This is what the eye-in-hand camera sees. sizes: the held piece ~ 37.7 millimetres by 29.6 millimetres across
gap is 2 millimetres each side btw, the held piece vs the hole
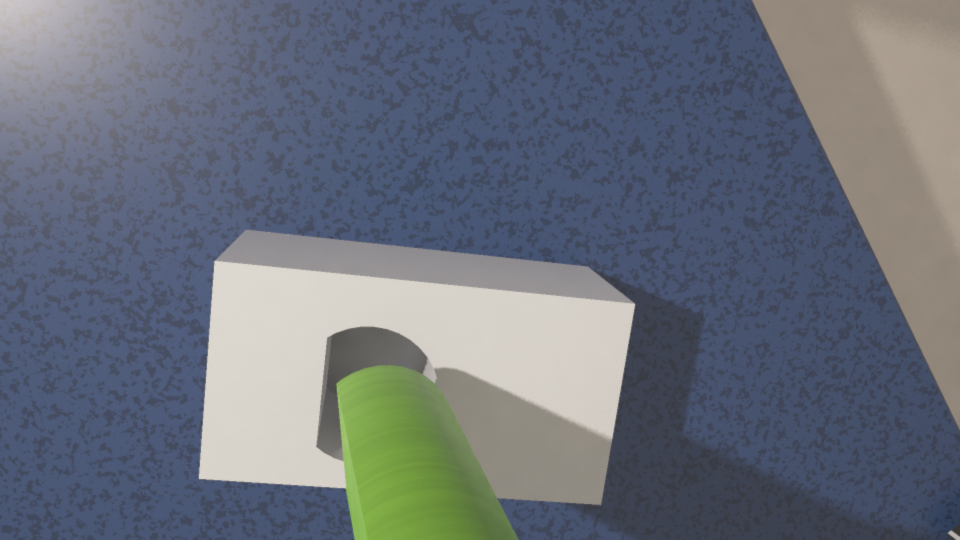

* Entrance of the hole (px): (366, 396)
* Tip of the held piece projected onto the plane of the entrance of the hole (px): (381, 402)

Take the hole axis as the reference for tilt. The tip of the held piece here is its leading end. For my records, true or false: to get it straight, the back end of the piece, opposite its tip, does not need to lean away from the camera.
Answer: True

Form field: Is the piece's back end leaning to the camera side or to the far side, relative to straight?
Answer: The back end leans 3° to the far side.

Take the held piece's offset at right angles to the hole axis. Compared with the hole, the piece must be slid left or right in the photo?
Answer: Left

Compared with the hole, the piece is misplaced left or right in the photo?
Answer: Right

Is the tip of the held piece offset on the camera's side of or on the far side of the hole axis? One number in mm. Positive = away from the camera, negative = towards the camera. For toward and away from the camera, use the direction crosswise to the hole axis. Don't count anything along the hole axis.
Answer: 1.9

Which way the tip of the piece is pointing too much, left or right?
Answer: It points too much to the left.

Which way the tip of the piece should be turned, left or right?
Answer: It should be turned to the right.

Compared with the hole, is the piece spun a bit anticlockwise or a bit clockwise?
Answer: anticlockwise

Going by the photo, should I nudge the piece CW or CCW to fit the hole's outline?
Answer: Nudge it 10° CW.
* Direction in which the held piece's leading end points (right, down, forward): [-0.24, -0.25, 0.94]
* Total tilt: 7 degrees
